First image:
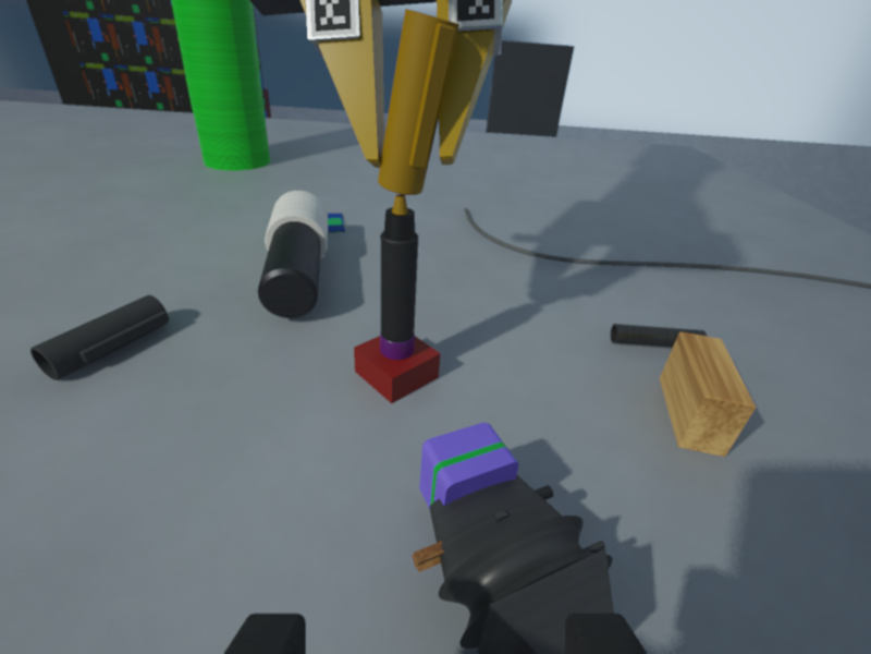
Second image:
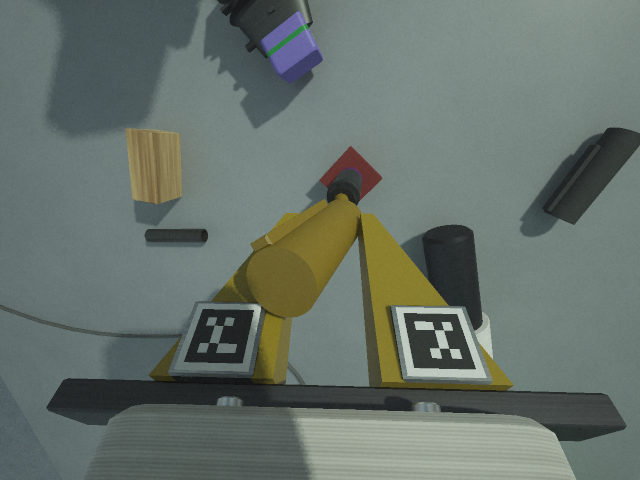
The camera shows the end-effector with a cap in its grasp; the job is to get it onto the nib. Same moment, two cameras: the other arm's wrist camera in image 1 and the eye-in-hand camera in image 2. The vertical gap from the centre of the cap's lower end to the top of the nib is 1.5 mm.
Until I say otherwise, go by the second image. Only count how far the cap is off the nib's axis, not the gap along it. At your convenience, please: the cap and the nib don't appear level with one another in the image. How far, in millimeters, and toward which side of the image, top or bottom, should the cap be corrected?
Toward the top, 6.1 mm
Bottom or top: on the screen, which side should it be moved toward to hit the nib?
top
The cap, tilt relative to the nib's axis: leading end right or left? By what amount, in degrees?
10° right
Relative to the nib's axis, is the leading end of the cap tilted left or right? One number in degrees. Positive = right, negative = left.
10
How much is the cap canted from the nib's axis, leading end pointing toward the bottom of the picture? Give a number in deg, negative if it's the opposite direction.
0
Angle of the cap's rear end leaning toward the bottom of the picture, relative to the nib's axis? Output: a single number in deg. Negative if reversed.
0
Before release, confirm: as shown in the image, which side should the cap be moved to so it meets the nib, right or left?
Left
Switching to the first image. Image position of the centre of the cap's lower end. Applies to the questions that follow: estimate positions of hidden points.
[400, 186]
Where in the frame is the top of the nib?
[400, 195]
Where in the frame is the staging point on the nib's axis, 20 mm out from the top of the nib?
[401, 136]
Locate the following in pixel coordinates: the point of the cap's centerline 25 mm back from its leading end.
[414, 114]
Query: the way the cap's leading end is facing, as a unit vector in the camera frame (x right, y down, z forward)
[-0.23, 0.80, 0.56]
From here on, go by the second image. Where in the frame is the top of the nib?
[339, 204]
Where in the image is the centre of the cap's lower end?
[341, 220]
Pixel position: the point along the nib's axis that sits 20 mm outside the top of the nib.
[334, 217]
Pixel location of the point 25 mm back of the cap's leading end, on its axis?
[321, 241]
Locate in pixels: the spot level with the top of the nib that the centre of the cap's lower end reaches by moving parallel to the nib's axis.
[342, 219]
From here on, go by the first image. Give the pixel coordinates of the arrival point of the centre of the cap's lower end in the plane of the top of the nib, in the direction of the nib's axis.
[400, 190]
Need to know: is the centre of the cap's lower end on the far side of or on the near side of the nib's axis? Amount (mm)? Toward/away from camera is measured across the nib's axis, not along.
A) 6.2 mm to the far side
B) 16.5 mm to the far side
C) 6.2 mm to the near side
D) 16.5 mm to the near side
A
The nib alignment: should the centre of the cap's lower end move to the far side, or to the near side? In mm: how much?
6.2 mm to the near side
